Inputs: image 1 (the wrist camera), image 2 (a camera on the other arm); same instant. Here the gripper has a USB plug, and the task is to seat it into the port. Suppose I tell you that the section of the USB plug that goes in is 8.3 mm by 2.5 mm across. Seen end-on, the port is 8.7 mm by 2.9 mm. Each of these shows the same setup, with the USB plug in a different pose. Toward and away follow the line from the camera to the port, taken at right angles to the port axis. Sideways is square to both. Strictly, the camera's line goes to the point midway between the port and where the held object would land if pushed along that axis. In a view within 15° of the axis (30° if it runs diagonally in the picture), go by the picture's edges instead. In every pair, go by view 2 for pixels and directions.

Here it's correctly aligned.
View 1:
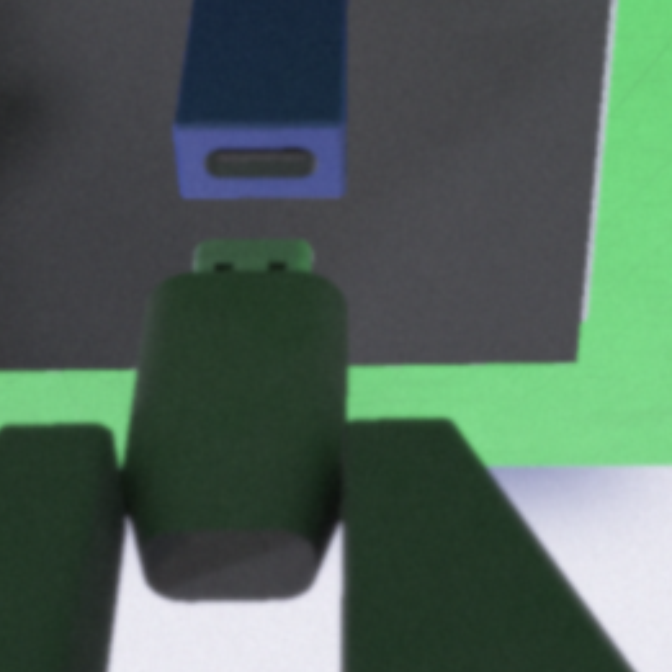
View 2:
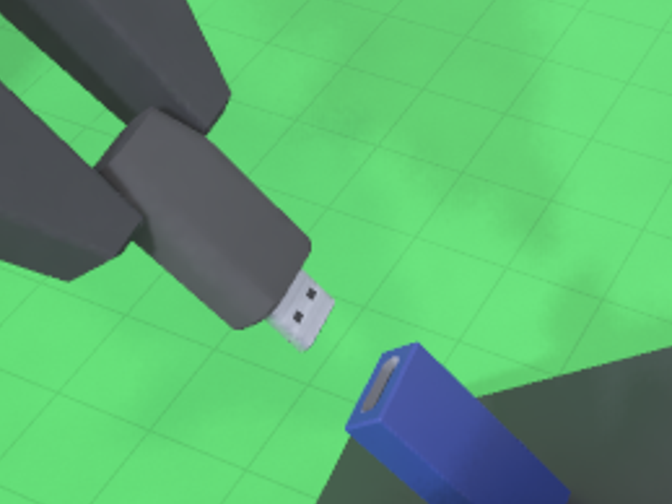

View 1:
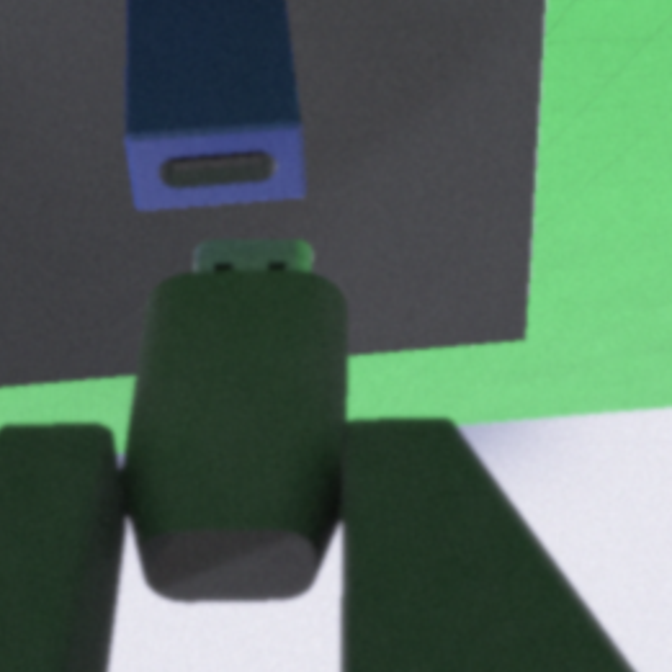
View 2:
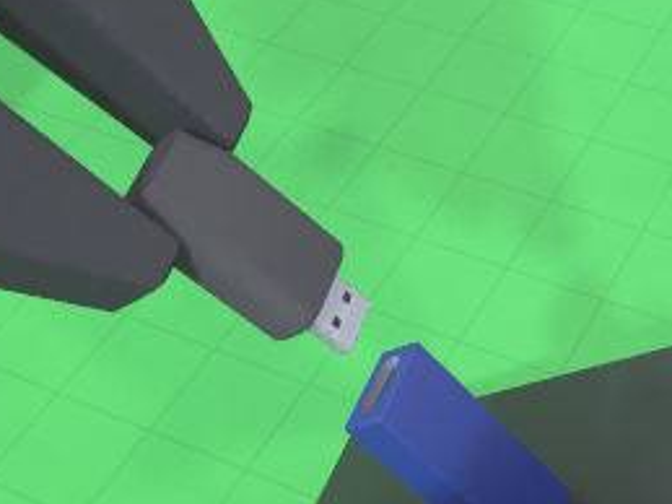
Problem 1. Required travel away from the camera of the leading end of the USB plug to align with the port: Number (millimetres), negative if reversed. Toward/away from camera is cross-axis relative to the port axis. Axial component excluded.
0
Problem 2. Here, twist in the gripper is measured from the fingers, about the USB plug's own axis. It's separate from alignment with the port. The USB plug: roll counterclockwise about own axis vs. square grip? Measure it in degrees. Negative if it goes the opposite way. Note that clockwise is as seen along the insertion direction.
0
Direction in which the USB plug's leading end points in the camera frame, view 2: [0.64, 0.51, 0.58]

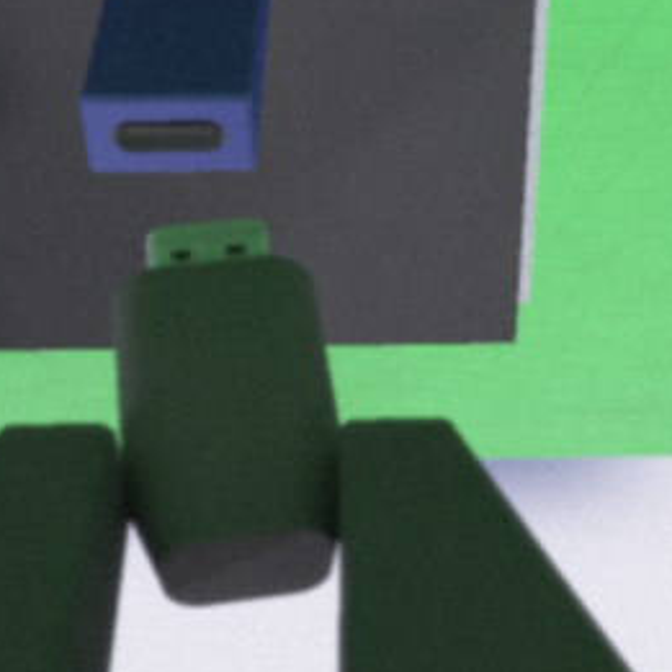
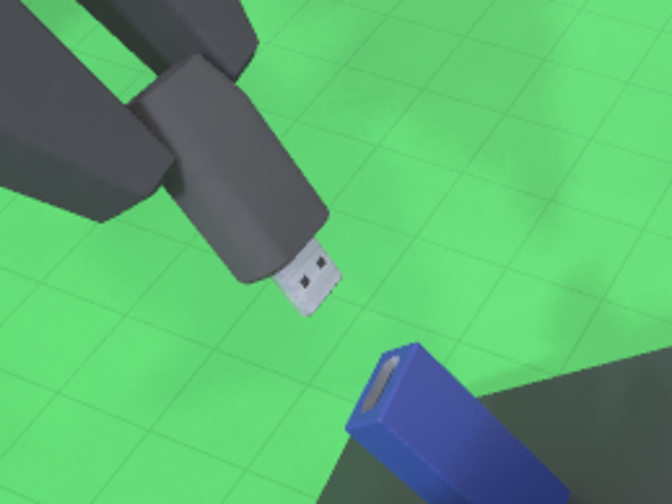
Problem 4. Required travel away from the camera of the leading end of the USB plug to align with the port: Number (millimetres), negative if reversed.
-2
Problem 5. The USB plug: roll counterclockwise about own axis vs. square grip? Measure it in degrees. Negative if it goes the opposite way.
0
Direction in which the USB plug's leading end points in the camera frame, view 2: [0.49, 0.71, 0.50]

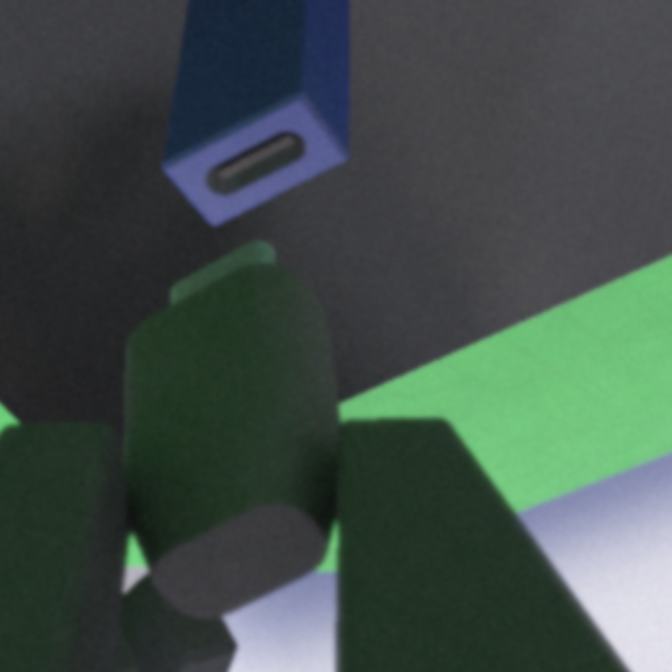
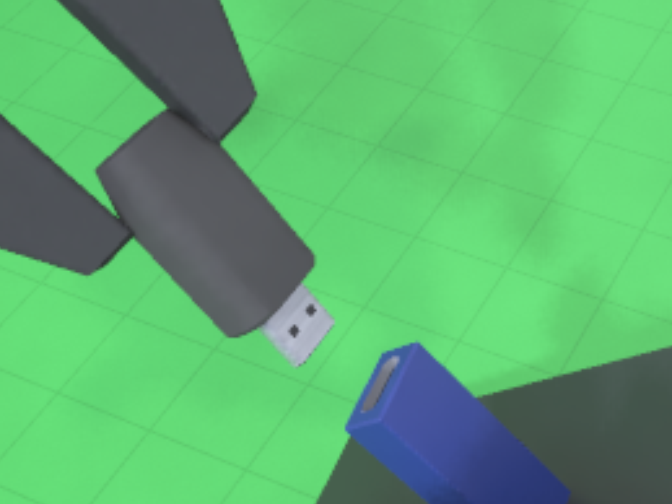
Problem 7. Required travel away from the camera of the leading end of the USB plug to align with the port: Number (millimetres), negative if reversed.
2
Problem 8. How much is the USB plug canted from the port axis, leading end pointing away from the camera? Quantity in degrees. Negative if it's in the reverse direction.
-5
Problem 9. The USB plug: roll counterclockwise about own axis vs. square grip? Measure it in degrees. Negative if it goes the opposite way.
29
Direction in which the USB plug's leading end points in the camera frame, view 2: [0.56, 0.69, 0.46]

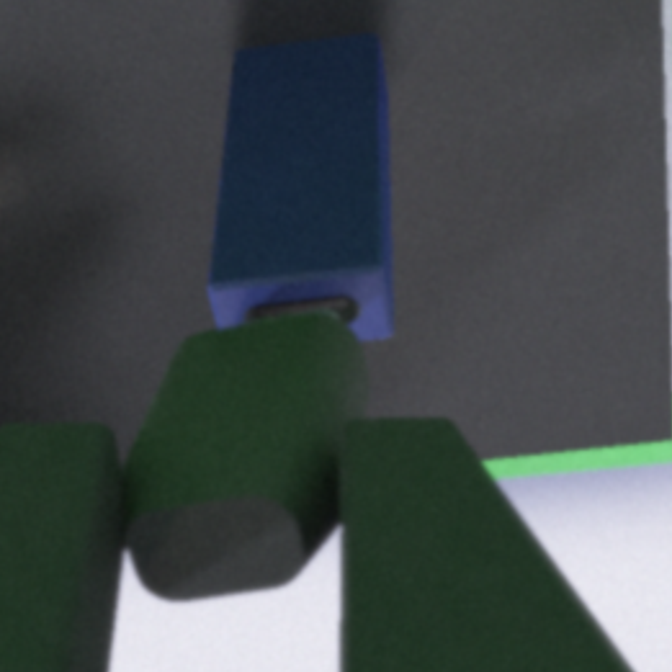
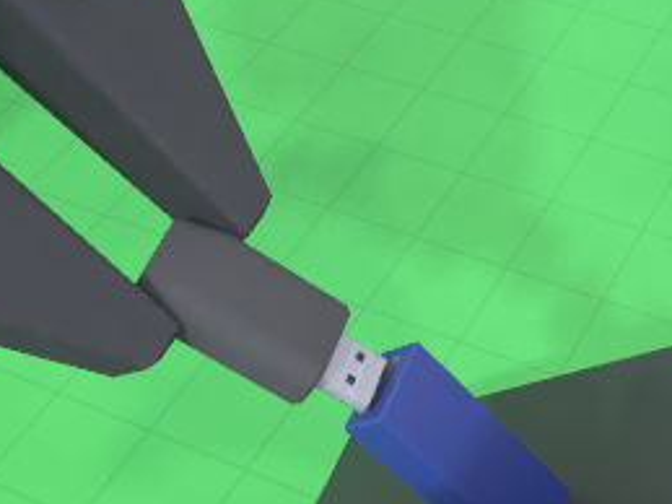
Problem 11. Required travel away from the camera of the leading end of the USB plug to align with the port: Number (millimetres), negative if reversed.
1
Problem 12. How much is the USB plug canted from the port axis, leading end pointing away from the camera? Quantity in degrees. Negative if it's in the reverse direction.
-12
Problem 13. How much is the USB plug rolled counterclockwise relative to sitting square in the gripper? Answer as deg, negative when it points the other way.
12
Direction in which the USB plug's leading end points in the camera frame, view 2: [0.80, 0.48, 0.36]

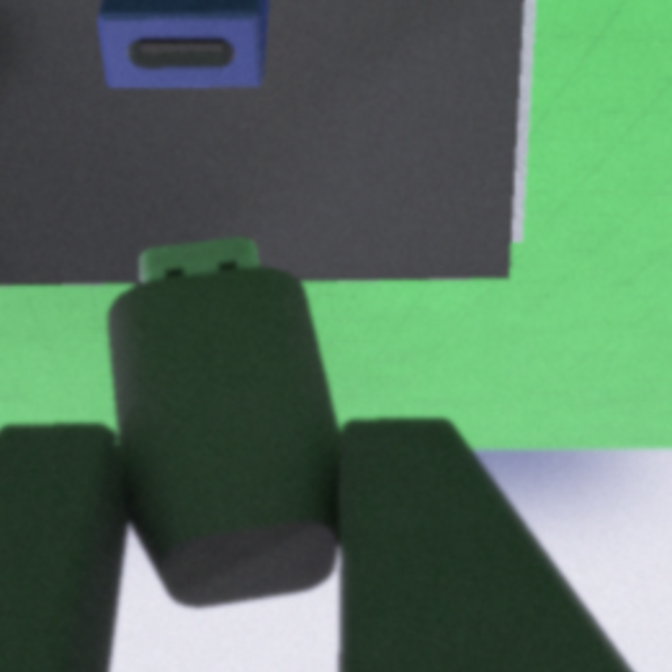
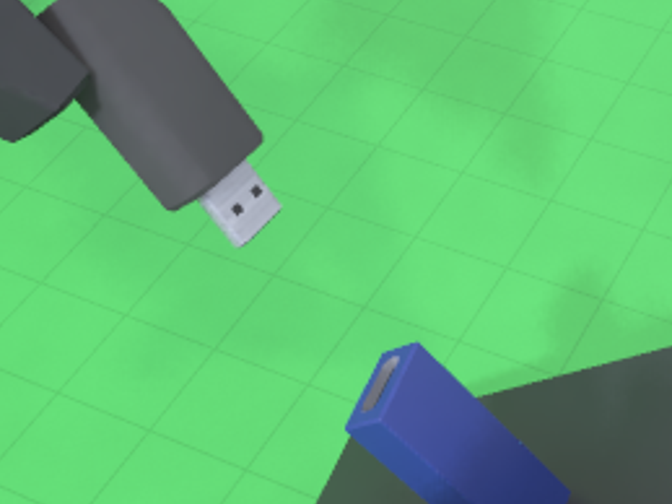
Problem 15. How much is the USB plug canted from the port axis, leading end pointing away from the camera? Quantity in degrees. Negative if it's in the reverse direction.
-6
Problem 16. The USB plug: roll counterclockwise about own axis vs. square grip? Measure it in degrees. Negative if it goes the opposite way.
0
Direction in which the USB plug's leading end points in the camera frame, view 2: [0.53, 0.73, 0.44]
